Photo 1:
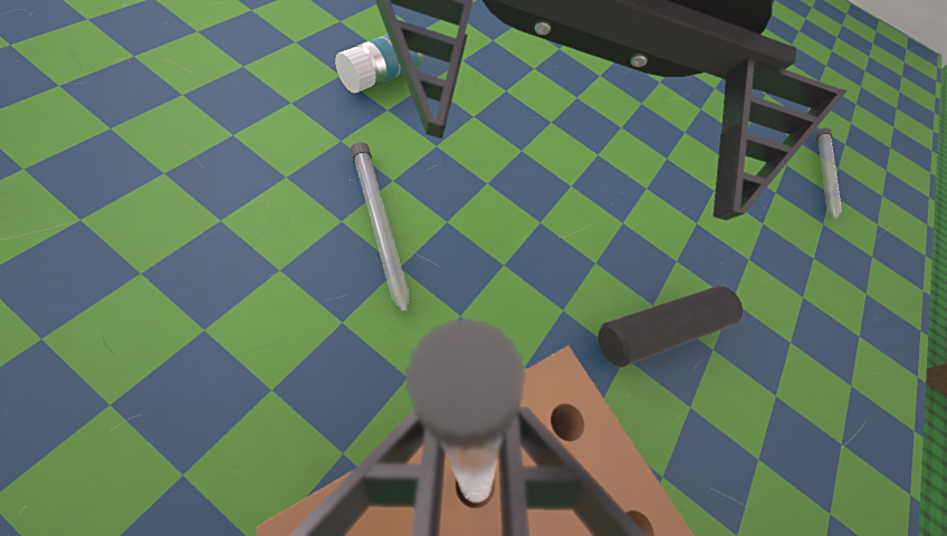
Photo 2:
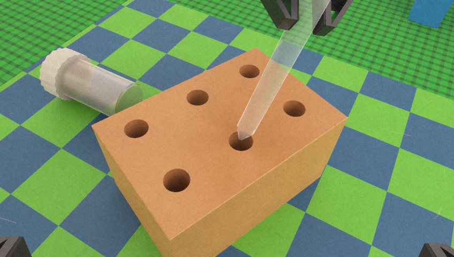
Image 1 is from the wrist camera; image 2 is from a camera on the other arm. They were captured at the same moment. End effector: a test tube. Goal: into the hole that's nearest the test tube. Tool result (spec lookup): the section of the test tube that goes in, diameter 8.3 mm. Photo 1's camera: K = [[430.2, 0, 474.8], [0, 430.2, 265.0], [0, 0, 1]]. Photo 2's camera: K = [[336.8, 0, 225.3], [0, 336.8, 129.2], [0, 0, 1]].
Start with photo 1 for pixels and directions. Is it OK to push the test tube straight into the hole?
No. Tilt the test tube's rear end 14 degrees right and 3 degrees down in the image, pivoting on its leading end. Then guide it straight in.
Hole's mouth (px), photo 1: (475, 485)
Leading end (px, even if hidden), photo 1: (476, 487)
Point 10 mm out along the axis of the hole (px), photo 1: (483, 483)
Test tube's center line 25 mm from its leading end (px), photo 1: (475, 476)
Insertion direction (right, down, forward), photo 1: [-0.23, 0.48, 0.85]
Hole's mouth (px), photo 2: (240, 140)
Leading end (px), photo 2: (240, 138)
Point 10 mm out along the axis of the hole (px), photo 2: (242, 127)
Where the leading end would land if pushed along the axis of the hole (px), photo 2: (240, 139)
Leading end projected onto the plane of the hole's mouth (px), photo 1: (475, 487)

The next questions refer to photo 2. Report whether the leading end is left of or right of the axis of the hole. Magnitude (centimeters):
0.02 cm left
